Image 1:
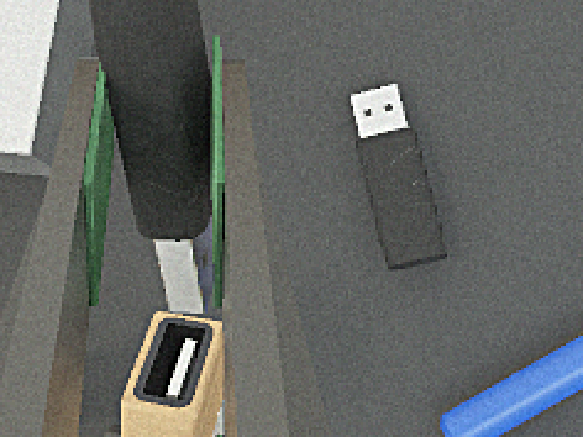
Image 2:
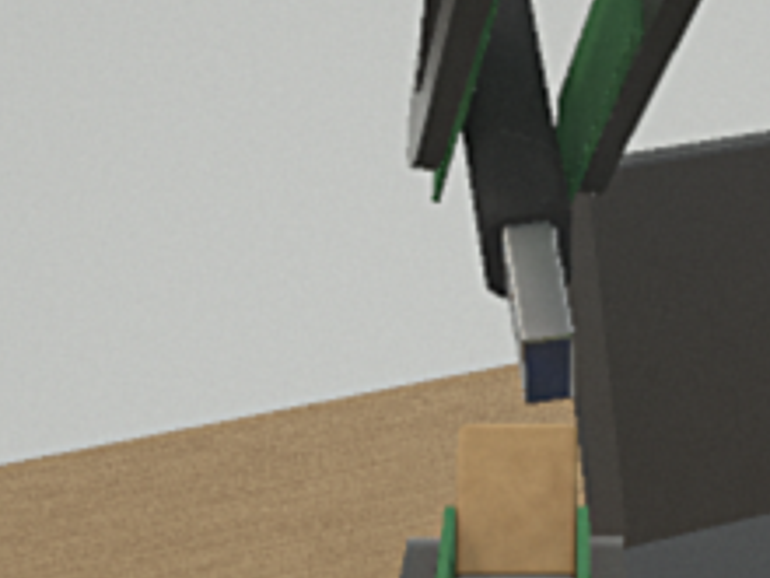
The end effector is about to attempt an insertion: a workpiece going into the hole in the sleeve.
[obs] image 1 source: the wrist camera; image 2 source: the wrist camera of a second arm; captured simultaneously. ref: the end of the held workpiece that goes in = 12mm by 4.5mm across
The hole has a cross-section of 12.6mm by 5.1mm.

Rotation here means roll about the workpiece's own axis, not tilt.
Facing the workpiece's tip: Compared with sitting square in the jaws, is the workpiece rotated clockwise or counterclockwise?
Counterclockwise

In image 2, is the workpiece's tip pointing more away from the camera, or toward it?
Toward

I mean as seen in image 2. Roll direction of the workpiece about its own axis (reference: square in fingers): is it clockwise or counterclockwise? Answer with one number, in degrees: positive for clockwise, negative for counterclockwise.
-14.1

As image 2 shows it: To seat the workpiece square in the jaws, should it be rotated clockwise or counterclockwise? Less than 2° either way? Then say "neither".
Clockwise

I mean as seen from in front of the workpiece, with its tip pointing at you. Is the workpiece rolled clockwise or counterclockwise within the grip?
Counterclockwise
